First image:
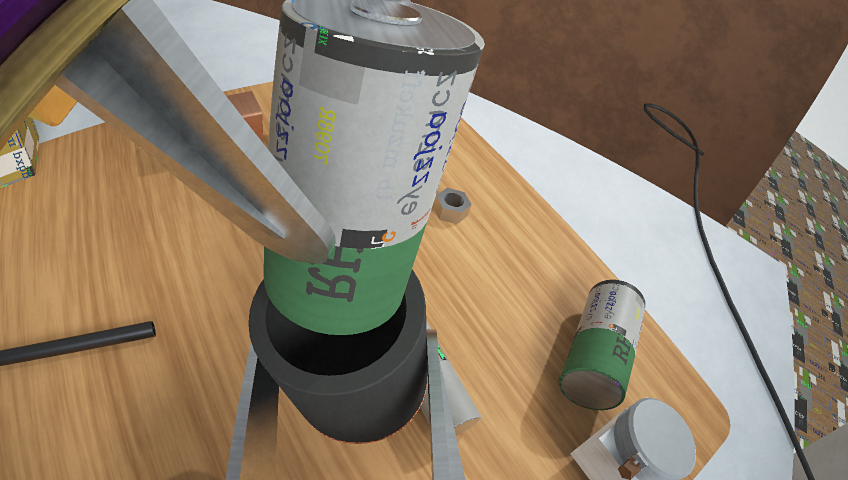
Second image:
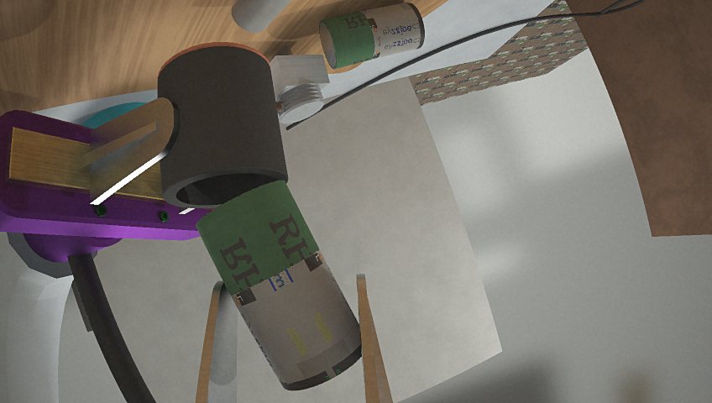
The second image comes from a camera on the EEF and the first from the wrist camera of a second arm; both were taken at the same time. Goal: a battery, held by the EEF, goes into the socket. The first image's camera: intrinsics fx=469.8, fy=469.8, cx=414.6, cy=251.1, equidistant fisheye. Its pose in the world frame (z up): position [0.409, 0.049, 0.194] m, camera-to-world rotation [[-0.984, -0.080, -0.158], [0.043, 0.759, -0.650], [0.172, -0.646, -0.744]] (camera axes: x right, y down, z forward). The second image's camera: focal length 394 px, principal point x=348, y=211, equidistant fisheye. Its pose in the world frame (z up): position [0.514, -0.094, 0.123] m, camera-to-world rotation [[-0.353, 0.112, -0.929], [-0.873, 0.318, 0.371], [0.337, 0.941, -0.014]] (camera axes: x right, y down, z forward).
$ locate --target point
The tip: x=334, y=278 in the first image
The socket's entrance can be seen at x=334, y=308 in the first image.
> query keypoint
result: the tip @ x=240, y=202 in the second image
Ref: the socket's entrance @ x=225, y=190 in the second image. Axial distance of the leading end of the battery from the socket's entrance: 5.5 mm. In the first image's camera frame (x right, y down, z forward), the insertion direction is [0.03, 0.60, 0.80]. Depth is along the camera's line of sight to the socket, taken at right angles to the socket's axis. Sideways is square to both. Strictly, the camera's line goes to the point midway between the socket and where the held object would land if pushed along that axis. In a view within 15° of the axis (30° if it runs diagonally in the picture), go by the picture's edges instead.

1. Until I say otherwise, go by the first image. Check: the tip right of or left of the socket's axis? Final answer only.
right
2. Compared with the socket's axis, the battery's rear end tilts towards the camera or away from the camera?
away
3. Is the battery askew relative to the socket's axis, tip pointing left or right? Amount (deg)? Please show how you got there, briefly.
Tip at x=334, y=278
50 mm back along its center line: x=372, y=75
If it were straight, that would be at x=284, y=98
The difference has a component of 94.1 px right
At about 6.15 px/mm, that's 94.1 / 6.15 = 15.3 mm
Its rear end leans asin(15.3 / 50) = 18° that way, so its tip points left
Answer: 18 degrees left
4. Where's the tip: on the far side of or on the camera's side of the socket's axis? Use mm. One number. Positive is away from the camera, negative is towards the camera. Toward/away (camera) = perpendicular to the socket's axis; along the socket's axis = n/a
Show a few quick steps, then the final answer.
The first image: tip at x=334, y=278, socket at x=334, y=308
The second image: tip at x=240, y=202, socket at x=225, y=190
Let g be the gap along the axis, d the offset away from the first image's camera, and s the offset to the right in the first image
s ≈ 2.1 mm
In the first image it looks 6.6 mm out along the axis: 0.53 g + 0.85 d - 0.02 s = 6.6
In the second image it looks 4.5 mm out along the axis: 0.96 g - 0.24 d + 0.15 s = 4.5
Solving: g = 5.5 mm, d = 4.4 mm
Answer: 4.4
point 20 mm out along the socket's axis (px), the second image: x=234, y=249
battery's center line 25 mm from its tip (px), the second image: x=274, y=271
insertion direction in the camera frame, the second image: [-0.20, -0.96, 0.18]
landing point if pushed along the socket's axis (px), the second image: x=237, y=187
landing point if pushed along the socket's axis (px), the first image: x=338, y=291
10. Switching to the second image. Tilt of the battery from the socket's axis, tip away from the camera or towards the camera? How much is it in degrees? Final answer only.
6 degrees towards
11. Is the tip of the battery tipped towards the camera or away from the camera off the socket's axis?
towards
